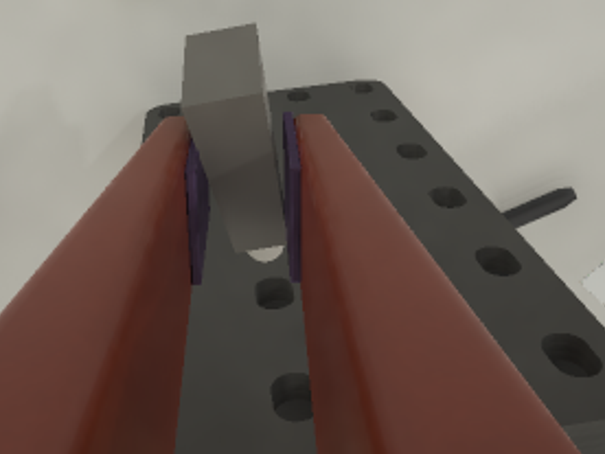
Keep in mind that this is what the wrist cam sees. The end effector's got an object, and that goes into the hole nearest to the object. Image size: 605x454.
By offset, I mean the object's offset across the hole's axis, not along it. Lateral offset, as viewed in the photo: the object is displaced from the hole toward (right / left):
Left
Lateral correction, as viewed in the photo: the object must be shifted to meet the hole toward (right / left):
Right
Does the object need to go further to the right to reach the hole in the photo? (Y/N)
Y
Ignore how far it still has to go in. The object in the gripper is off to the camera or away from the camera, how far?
Away from the camera, 4.1 mm.
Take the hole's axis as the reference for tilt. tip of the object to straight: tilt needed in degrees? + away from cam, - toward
-15°
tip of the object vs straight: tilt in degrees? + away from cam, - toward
+15°
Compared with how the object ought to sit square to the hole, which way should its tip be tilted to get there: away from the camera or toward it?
Toward it
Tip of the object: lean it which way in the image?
Left
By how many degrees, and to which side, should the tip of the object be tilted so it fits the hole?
5° to the left
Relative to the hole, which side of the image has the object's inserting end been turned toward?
Right
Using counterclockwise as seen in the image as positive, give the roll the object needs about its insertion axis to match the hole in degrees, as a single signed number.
5
